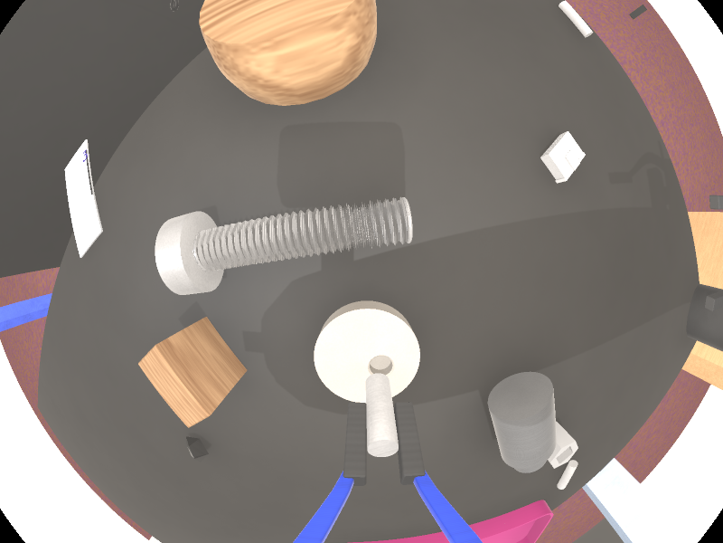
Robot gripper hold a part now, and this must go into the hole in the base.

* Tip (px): (377,382)
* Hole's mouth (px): (381,367)
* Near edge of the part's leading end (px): (376,373)
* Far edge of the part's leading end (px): (378,391)
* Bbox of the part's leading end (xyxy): [365, 373, 389, 391]
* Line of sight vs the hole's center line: 28 degrees
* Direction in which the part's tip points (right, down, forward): [0.00, -0.28, 0.96]
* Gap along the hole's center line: 14.5 mm
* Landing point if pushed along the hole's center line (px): (376,366)

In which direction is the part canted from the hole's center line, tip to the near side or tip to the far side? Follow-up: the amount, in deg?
Near side, 9 degrees

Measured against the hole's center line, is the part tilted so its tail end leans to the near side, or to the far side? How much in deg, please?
Far side, 9 degrees
